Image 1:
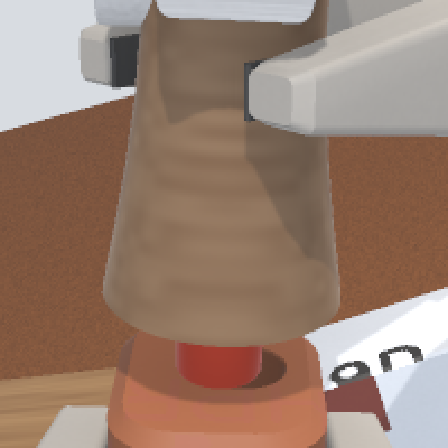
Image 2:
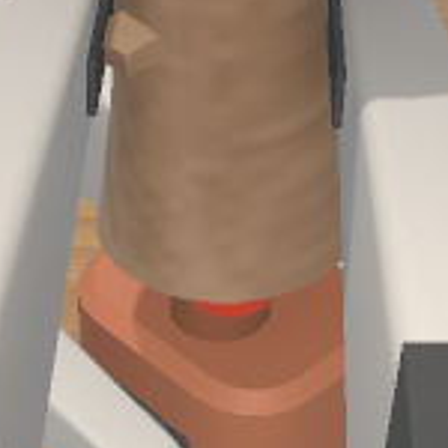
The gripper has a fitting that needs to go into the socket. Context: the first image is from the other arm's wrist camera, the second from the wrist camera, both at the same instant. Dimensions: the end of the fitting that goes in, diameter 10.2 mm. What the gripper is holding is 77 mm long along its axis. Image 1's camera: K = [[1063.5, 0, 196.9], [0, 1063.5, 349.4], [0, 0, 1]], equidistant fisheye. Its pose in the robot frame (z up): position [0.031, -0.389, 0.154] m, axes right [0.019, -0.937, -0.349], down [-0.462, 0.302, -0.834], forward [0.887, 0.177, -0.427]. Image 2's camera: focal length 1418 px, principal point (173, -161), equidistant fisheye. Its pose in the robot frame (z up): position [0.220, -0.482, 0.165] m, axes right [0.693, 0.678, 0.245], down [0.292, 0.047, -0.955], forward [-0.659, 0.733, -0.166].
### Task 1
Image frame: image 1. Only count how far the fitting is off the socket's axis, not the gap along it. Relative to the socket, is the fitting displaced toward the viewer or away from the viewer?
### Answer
Toward the viewer

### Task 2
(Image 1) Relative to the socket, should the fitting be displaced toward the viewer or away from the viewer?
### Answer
Away from the viewer

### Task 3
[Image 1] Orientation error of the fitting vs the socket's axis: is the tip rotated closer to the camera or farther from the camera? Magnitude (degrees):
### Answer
Farther, 2°

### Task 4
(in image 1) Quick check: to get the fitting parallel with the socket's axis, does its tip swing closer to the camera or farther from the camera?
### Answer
Closer

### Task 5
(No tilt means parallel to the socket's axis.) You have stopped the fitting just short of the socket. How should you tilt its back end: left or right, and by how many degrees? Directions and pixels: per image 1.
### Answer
Left, 2°

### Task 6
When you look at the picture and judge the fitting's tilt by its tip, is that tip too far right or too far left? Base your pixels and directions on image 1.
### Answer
The tip is too far left.

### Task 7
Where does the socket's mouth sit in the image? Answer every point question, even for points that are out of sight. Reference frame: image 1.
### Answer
(241, 366)

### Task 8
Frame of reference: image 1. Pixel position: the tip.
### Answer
(218, 367)

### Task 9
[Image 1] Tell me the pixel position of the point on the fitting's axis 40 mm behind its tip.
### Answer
(233, 32)

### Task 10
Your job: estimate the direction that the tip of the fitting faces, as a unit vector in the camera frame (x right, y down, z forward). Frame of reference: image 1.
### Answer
[-0.03, 0.87, 0.49]

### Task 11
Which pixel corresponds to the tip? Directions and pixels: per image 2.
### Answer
(231, 286)

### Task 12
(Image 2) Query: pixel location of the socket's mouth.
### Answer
(219, 306)

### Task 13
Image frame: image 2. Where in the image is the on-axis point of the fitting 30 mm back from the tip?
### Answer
(222, 53)

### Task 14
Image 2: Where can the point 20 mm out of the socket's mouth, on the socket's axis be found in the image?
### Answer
(221, 157)

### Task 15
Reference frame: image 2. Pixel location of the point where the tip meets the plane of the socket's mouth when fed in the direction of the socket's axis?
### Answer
(231, 289)

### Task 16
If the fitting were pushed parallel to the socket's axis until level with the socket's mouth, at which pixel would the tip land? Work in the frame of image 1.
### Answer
(218, 370)
